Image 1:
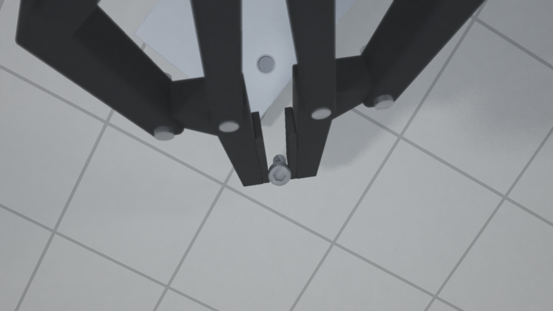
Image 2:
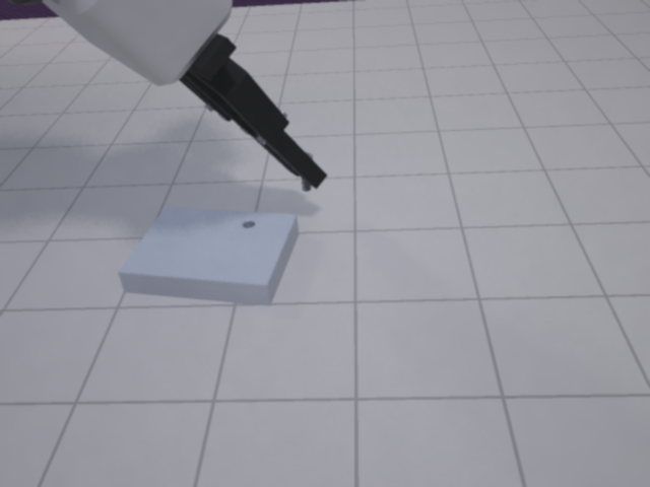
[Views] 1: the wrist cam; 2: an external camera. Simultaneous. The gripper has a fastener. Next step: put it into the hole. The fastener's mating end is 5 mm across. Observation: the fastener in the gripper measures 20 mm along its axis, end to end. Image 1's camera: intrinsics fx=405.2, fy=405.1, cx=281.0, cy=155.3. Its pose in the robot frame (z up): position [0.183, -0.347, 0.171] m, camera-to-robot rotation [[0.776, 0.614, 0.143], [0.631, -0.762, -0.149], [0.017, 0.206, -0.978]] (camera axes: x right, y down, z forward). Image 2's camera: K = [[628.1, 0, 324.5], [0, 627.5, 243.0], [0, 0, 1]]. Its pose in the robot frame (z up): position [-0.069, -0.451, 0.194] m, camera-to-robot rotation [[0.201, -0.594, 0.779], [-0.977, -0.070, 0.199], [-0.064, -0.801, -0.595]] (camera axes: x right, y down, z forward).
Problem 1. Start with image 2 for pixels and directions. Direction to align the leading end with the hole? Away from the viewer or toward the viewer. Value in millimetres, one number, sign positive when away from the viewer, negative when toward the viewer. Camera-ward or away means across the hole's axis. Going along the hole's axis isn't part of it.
-17.1
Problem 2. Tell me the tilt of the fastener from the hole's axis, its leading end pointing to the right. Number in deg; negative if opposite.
-2
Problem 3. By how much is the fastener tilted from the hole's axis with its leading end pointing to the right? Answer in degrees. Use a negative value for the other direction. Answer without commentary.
-2
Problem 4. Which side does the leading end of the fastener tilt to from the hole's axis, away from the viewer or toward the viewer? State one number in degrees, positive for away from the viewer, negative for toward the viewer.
0
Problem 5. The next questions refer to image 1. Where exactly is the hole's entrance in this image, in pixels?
[266, 64]
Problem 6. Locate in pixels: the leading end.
[279, 160]
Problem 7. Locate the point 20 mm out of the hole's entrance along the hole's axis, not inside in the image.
[264, 63]
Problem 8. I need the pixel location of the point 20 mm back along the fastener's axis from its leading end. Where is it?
[279, 175]
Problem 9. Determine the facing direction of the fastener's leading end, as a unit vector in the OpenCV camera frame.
[0.00, -0.24, 0.97]
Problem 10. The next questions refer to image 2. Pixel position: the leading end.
[306, 189]
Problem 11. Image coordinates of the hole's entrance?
[248, 223]
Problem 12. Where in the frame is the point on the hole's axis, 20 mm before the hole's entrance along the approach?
[243, 190]
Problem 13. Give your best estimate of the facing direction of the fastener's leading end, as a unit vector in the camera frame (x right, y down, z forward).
[0.03, 0.81, 0.59]
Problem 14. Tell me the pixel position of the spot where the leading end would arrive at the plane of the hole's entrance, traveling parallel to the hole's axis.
[307, 198]
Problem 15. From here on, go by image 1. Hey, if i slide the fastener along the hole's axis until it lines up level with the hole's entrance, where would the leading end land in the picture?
[279, 157]
